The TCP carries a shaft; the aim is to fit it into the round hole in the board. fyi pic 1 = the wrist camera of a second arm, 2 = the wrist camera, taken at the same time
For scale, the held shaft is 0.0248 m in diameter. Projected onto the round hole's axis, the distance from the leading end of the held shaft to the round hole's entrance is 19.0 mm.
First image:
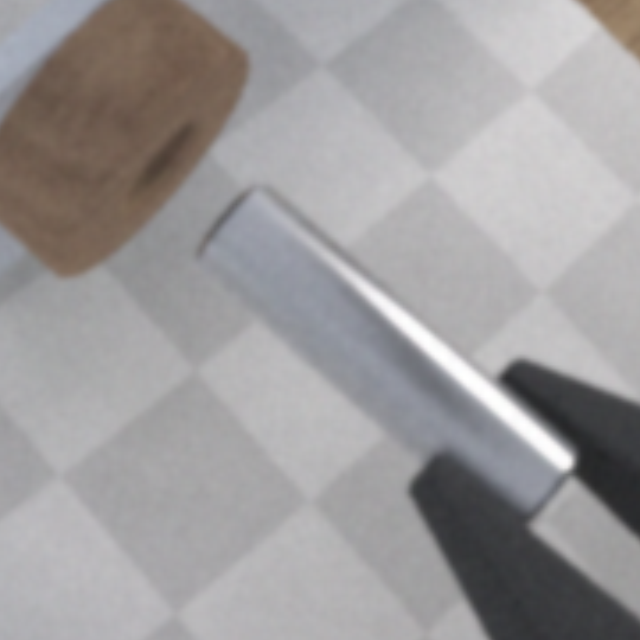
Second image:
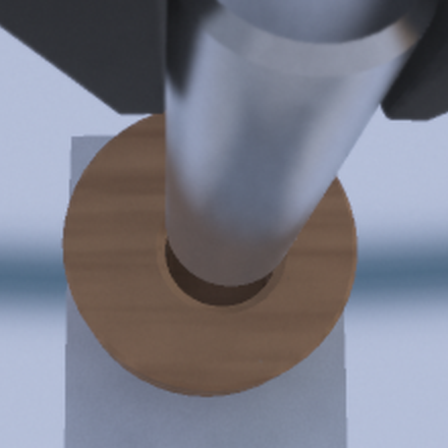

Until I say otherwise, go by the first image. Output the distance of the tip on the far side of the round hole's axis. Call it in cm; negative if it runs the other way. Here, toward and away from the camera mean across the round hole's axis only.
0.00
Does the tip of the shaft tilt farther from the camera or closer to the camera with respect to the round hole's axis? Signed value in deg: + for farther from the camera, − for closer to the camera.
0
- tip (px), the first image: (226, 220)
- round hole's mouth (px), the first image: (163, 167)
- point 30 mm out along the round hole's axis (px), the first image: (263, 252)
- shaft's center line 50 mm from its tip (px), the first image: (395, 366)
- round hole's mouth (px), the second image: (221, 248)
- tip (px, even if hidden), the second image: (229, 226)
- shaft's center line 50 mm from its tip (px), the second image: (256, 130)
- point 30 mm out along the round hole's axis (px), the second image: (233, 210)
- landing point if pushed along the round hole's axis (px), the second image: (222, 248)
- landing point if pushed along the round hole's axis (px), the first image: (163, 167)
